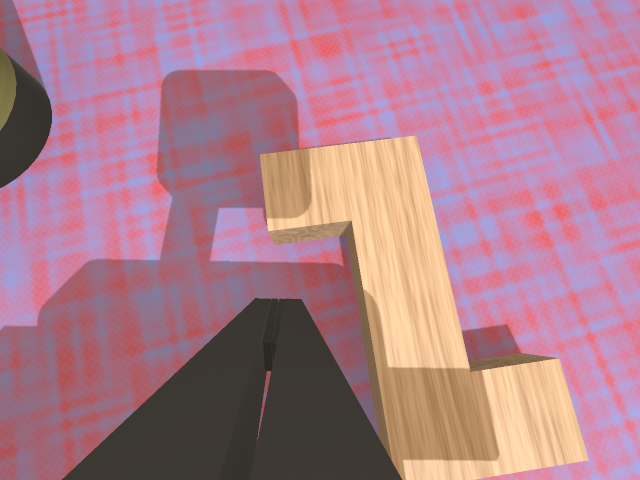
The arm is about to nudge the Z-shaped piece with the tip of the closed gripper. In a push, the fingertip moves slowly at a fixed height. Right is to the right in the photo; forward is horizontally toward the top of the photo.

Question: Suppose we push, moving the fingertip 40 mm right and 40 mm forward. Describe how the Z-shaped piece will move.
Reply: It slides, and turns clockwise by about 20° (seen from above).

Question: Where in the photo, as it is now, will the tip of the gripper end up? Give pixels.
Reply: (413, 179)

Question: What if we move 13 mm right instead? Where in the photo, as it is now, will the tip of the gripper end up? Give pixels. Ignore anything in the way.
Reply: (326, 312)
